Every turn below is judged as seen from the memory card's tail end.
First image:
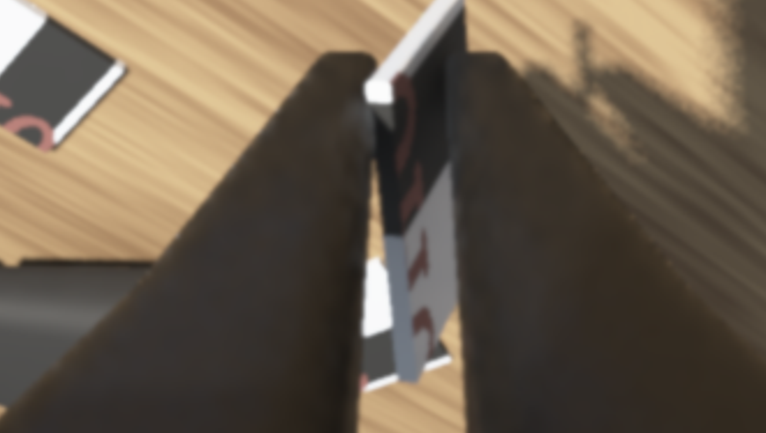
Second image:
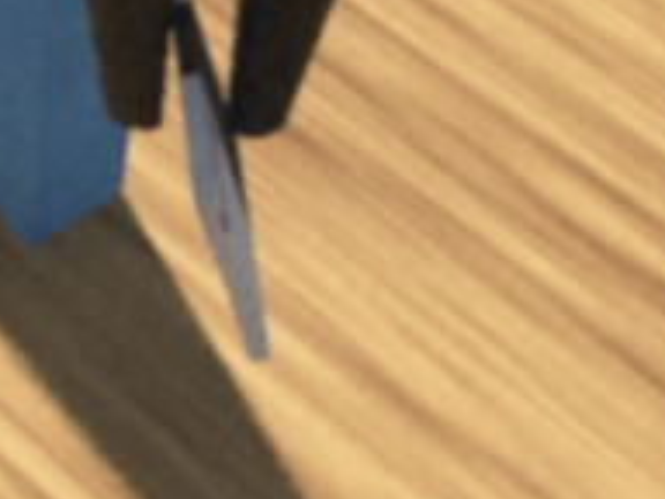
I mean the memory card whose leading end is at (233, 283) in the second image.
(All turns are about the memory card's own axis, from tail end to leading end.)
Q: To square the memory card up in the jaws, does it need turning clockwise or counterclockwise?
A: counterclockwise
